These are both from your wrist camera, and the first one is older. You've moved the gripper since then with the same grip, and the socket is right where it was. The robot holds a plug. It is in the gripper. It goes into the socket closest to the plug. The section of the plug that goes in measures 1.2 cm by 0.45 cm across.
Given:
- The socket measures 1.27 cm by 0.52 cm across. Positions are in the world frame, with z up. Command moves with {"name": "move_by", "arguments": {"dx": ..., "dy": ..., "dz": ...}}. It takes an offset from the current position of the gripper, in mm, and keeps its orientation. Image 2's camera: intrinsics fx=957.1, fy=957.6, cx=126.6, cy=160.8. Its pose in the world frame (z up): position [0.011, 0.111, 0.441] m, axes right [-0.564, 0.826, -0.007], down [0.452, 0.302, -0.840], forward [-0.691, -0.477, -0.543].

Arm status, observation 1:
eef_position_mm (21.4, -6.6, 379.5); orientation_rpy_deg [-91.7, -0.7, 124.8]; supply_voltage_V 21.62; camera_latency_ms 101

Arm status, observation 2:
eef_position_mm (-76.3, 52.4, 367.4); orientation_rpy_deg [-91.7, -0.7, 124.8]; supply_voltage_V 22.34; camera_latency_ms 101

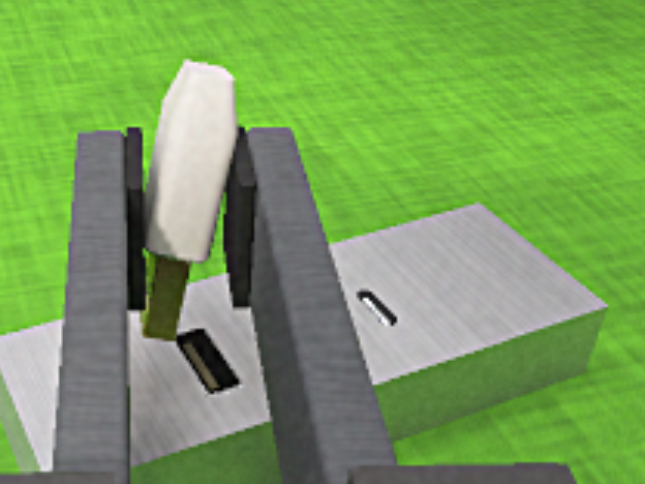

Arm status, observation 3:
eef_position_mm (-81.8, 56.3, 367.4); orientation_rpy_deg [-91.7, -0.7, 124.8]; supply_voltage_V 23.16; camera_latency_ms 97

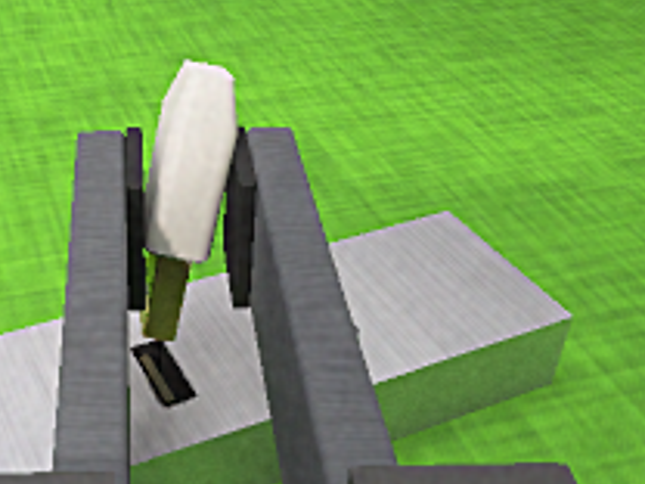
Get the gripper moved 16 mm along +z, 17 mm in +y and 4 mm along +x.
{"name": "move_by", "arguments": {"dx": 4.0, "dy": 17.0, "dz": 16.0}}
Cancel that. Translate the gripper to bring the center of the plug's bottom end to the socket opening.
{"name": "move_by", "arguments": {"dx": -0.4, "dy": 1.1, "dz": -9.4}}
